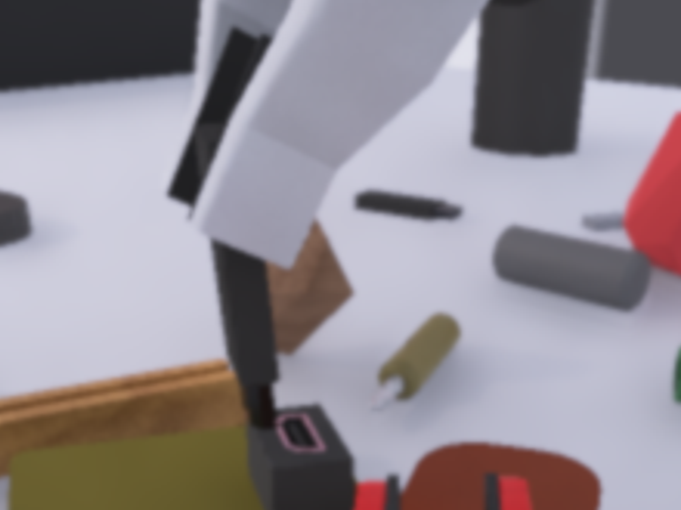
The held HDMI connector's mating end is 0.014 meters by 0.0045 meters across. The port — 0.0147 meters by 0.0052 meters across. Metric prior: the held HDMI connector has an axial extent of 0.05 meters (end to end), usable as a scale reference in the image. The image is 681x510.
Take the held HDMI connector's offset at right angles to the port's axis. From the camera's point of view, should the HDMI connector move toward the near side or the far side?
Toward the far side.
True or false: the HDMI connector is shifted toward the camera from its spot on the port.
True
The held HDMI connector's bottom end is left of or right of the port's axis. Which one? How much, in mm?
left, 7.0 mm
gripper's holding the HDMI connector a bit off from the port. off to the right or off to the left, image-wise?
to the left
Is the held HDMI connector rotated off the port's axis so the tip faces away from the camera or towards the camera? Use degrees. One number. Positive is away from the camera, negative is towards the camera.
1
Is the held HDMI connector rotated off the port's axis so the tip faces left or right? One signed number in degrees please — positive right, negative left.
4
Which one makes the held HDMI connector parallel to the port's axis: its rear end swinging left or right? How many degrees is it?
right, 4°
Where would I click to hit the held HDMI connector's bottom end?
(258, 414)
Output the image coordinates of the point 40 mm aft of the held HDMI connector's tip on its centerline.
(229, 193)
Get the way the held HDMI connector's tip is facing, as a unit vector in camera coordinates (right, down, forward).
[0.03, 0.87, 0.49]
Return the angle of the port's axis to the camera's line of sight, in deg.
64°
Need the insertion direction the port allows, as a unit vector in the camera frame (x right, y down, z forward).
[-0.04, 0.88, 0.47]
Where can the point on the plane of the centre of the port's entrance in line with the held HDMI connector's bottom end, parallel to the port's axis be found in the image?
(259, 440)
